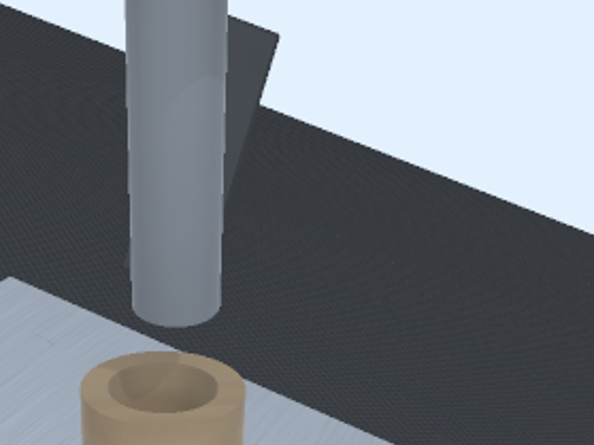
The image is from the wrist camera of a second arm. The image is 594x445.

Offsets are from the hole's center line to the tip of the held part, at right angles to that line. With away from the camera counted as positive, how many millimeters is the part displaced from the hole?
4.8 mm
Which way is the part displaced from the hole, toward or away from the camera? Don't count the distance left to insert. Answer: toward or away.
away
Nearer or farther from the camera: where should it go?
nearer
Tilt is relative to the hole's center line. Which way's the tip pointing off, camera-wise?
Away from the camera.
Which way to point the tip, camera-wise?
Toward the camera.
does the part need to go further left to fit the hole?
yes
